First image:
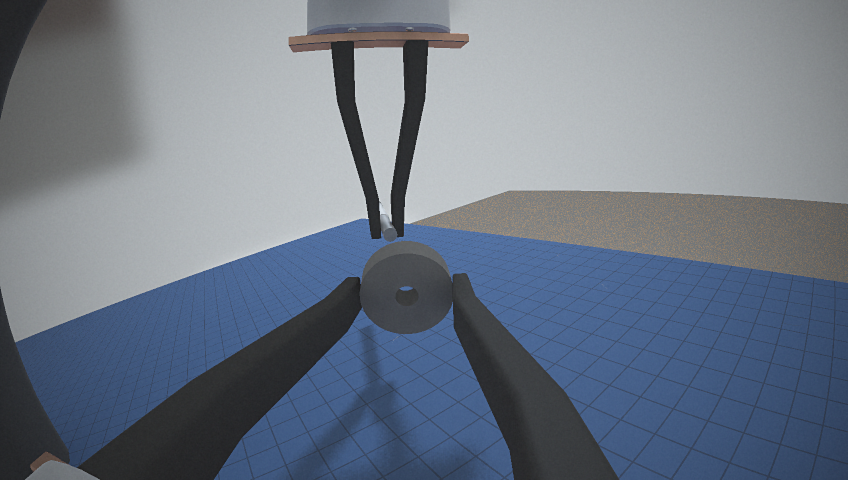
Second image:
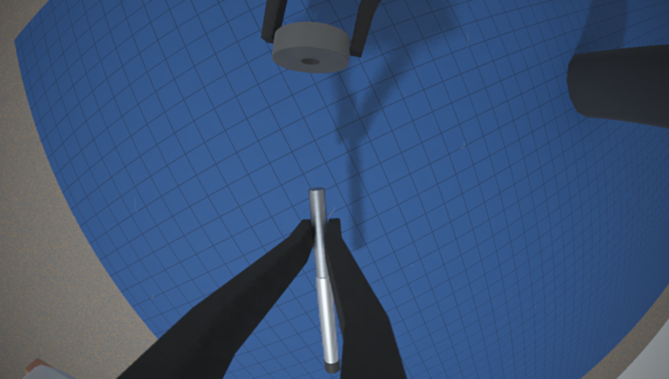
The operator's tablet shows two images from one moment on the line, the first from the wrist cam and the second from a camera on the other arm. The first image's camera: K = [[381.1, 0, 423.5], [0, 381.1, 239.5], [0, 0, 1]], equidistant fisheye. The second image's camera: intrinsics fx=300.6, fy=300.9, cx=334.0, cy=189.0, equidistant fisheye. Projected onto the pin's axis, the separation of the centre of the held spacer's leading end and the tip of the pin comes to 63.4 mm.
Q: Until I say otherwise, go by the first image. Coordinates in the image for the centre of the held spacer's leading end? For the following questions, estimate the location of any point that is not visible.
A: (406, 281)
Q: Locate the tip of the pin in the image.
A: (390, 234)
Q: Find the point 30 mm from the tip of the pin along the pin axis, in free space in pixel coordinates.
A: (396, 247)
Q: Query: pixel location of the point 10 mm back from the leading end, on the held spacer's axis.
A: (406, 292)
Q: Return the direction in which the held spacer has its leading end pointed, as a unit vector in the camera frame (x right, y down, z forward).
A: [-0.07, -0.39, 0.92]
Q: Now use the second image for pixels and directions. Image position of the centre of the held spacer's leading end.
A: (310, 61)
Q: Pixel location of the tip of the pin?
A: (316, 189)
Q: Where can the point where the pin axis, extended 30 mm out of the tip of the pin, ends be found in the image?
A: (312, 127)
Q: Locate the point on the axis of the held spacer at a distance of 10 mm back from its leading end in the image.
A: (312, 43)
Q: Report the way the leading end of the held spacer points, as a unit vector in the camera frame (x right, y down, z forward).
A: [-0.07, 1.00, 0.06]
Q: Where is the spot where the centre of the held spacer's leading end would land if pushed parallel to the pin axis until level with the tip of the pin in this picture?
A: (318, 186)
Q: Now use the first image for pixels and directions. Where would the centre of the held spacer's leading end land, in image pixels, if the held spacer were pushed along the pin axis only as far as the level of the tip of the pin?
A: (390, 245)
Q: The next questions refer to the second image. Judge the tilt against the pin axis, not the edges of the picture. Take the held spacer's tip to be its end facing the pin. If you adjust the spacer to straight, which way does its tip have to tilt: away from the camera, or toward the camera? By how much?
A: Away from the camera, 7.9 degrees
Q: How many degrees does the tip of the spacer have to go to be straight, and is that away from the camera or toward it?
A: 7.9°, away from the camera
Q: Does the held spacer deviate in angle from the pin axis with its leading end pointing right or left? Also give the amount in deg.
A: left, 8.4°
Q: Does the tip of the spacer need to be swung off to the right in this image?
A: Yes.
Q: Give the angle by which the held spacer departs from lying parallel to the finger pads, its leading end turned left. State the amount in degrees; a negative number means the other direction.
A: -7.3
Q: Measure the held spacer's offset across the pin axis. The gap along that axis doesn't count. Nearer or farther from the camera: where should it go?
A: nearer
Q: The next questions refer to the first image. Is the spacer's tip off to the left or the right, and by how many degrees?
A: The right, 6.9°
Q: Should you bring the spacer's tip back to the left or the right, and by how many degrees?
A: The left, 6.9°
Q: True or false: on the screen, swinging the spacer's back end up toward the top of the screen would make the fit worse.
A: False
